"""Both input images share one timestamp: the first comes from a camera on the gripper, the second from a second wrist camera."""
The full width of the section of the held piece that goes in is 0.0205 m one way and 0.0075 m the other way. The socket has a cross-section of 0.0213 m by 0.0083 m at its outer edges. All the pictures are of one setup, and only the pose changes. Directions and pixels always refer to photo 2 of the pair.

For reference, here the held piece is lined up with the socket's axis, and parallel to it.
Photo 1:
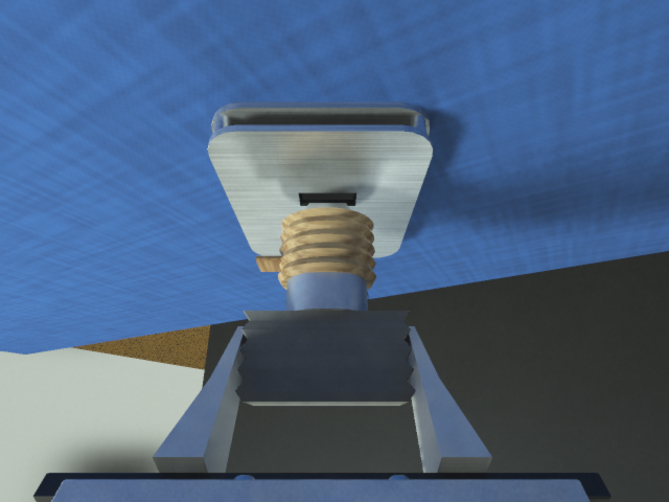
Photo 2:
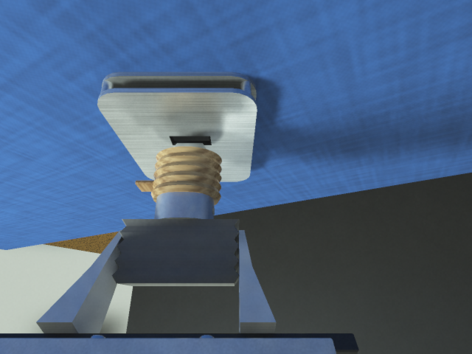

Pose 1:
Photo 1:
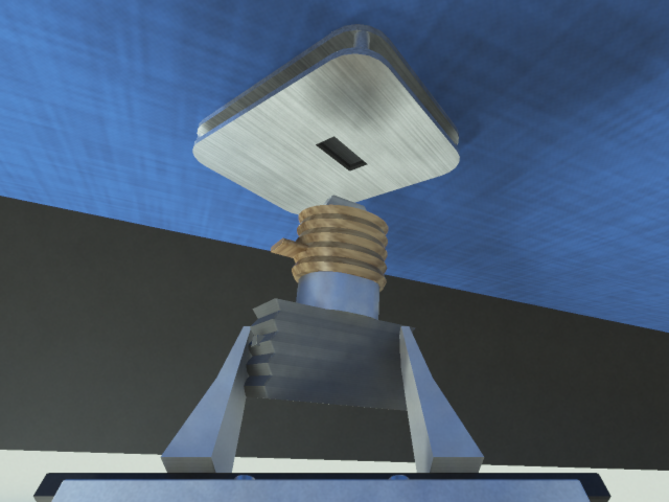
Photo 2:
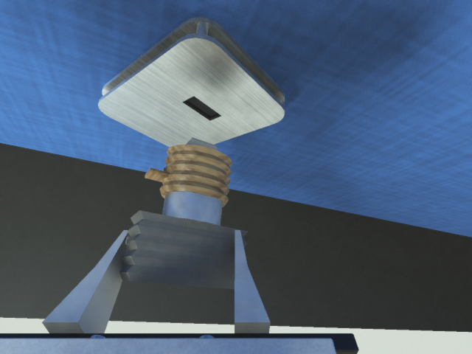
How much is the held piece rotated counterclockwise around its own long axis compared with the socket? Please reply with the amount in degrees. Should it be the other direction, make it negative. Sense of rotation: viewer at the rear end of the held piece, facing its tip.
20.4
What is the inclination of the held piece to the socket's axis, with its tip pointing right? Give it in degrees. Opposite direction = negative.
0.3
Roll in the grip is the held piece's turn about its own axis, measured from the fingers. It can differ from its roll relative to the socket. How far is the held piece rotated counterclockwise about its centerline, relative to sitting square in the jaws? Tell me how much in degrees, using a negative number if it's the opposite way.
-30.2
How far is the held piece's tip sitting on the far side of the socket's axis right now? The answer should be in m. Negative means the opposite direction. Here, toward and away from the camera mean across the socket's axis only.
-0.002
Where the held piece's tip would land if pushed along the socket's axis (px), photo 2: (207, 108)
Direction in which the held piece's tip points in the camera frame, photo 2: [0.08, -0.93, 0.36]

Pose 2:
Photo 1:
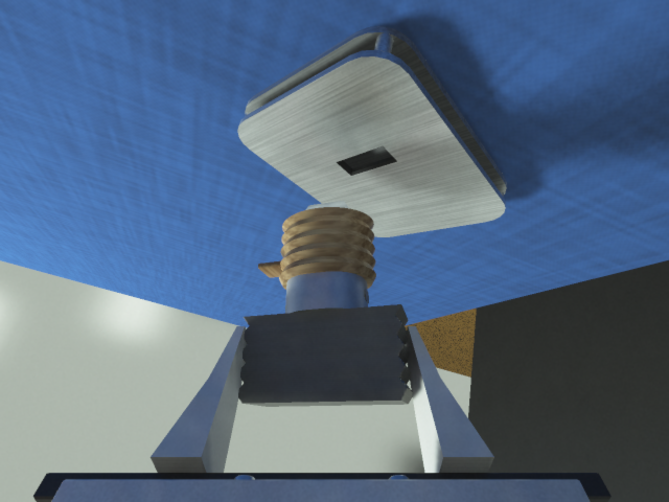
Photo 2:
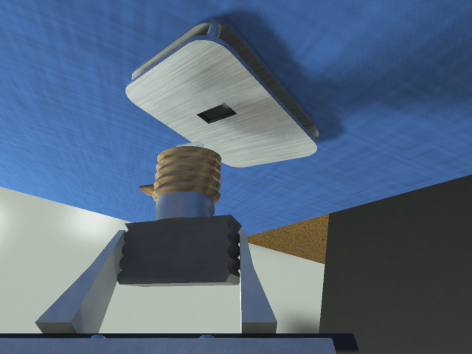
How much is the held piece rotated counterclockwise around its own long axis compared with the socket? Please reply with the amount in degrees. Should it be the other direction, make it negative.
-25.4
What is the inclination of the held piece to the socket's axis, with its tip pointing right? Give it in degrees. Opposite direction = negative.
-11.0
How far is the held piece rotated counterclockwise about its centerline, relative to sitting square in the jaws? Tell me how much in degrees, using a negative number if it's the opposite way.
15.5
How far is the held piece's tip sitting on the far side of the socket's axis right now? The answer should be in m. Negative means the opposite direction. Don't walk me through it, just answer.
0.013
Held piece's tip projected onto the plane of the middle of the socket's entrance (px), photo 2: (198, 121)
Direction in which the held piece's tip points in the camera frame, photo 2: [0.00, -0.91, 0.42]

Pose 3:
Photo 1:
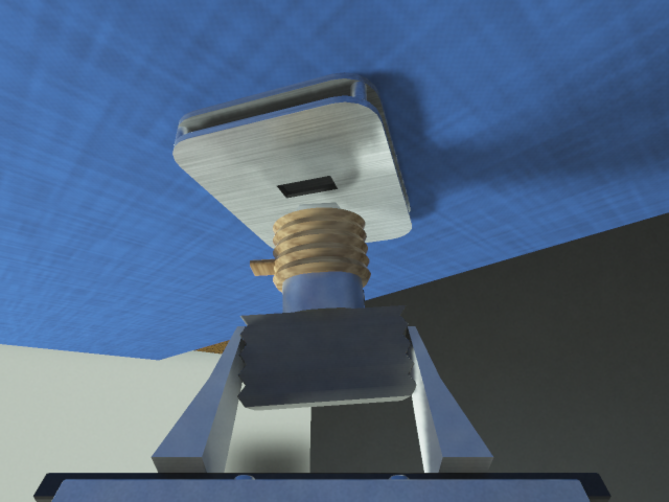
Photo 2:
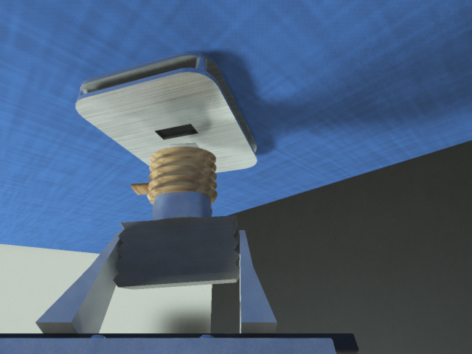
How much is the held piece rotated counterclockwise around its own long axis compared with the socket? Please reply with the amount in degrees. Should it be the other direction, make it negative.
-17.7
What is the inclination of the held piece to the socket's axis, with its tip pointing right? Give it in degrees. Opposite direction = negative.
-3.2
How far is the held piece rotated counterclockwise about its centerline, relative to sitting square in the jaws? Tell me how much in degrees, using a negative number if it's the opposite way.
0.0
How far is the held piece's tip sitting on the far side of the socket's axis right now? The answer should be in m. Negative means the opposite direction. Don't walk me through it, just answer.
0.001
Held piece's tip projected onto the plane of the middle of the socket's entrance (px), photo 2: (184, 134)
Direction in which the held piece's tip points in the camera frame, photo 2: [-0.06, -0.90, 0.42]

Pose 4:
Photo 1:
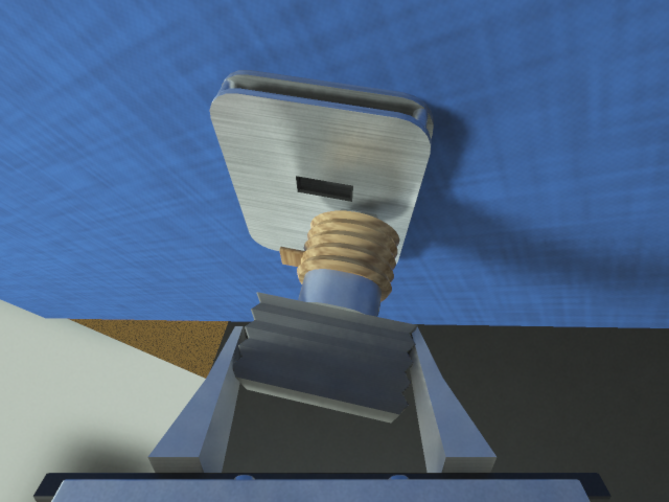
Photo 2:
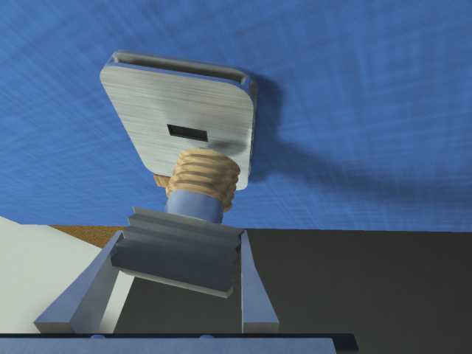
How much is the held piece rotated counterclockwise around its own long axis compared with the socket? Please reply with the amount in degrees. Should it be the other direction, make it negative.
-0.4
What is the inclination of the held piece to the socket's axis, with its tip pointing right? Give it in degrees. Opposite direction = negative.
-0.2
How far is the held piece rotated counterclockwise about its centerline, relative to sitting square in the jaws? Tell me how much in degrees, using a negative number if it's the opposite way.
-0.6
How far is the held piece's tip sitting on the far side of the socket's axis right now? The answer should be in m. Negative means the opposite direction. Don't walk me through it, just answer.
0.005
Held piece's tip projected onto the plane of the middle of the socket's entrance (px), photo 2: (214, 148)
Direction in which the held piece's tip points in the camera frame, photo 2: [0.21, -0.84, 0.49]

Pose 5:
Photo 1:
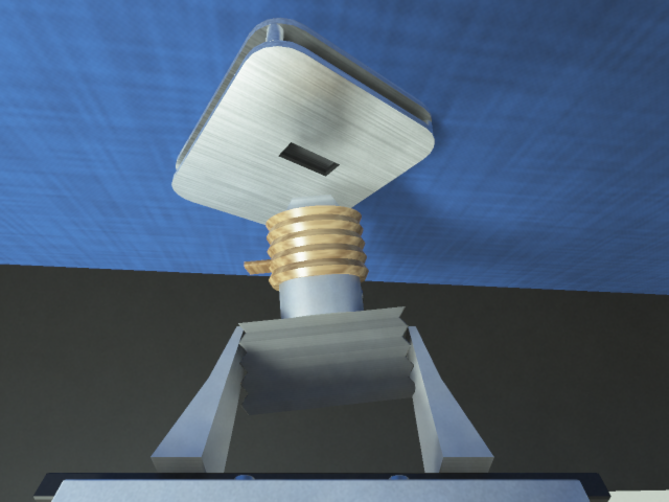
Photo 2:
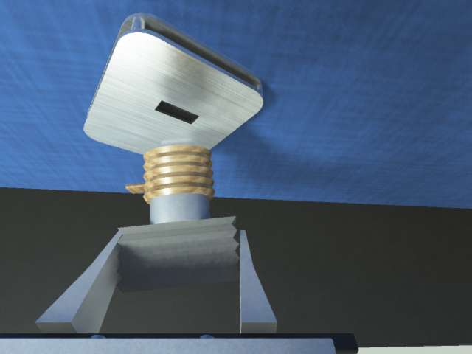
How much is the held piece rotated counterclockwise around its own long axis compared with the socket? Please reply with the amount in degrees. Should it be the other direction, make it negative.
36.3
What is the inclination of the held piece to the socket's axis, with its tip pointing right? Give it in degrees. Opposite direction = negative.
-7.5
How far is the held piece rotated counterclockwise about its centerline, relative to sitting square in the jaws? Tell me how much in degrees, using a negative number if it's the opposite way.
-0.4
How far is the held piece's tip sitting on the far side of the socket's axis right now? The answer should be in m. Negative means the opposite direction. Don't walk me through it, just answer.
0.002
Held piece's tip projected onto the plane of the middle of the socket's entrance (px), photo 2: (180, 115)
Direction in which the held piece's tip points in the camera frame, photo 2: [-0.10, -0.95, 0.29]
